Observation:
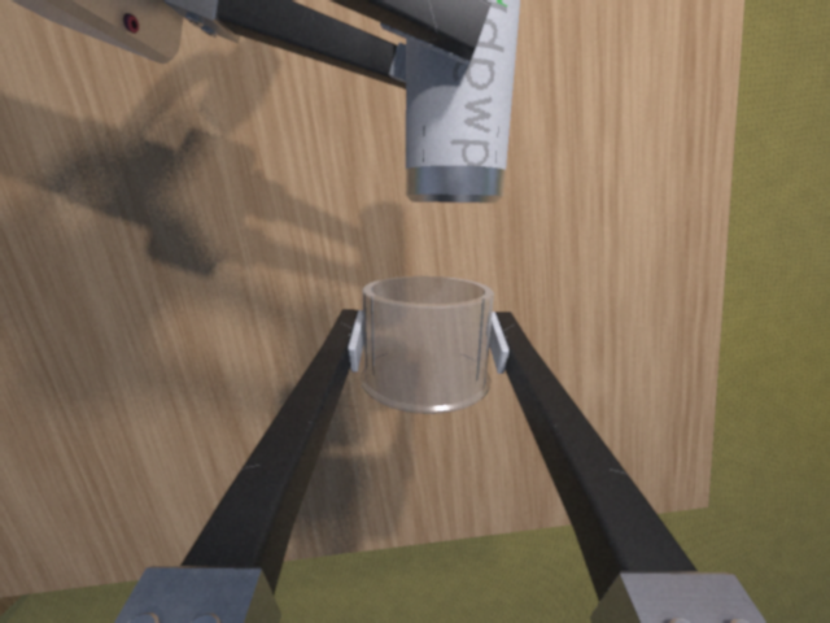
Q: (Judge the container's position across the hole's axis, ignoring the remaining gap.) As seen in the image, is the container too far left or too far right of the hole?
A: Too far right
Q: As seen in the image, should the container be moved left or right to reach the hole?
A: Left
